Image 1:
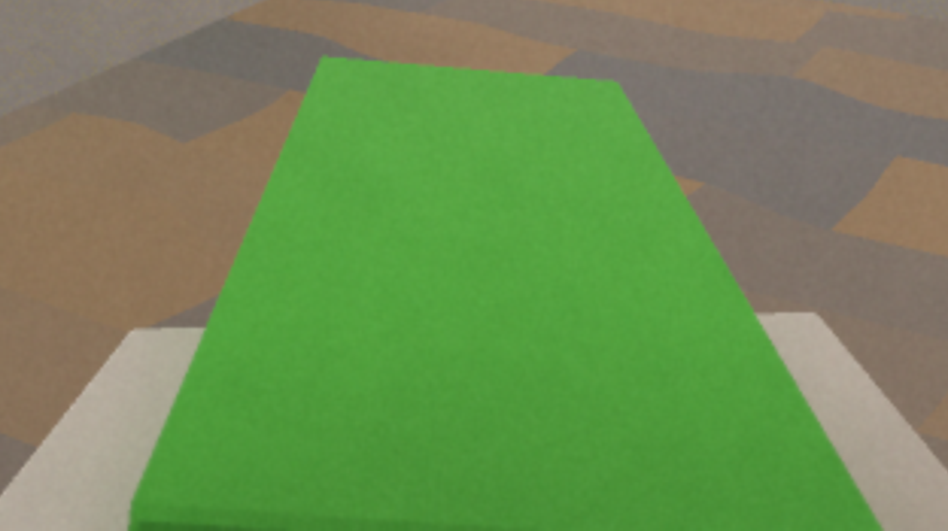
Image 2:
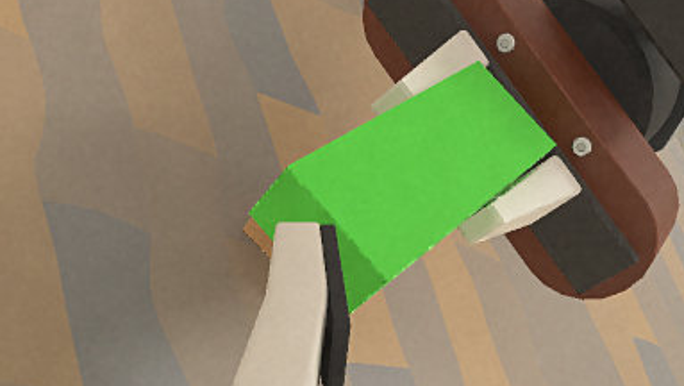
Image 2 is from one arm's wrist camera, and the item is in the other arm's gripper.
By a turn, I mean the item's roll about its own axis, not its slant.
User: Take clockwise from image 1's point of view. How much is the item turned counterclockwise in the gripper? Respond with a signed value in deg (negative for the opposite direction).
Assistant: -6
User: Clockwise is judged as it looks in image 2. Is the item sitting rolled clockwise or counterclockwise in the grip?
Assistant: counterclockwise
